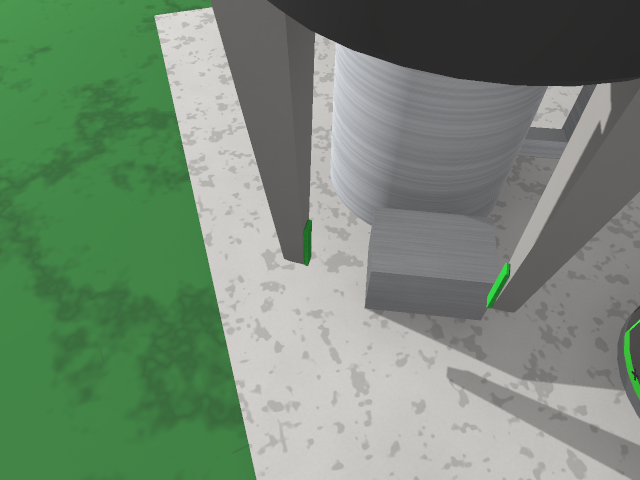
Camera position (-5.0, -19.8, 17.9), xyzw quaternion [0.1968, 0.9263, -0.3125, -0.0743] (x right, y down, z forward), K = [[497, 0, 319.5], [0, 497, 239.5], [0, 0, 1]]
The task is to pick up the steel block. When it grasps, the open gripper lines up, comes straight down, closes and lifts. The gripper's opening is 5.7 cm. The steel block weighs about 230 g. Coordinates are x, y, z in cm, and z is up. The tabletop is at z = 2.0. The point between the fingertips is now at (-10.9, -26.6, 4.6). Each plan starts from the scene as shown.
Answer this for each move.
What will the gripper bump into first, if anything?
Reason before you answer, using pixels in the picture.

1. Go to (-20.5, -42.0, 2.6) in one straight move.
Path of the gripper's tip: (396, 281) to (403, 34)
Height above the table: 2.6 cm to 0.6 cm
After 1.5 cm, a finger hits the steel block at (483, 262).
Answer: The steel block

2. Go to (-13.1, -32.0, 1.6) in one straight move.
Path of the gripper's tip: (396, 281) to (368, 206)
Height above the table: 2.6 cm to -0.4 cm
After 0.7 cm, a finger hits the steel block at (481, 281).
Answer: The steel block
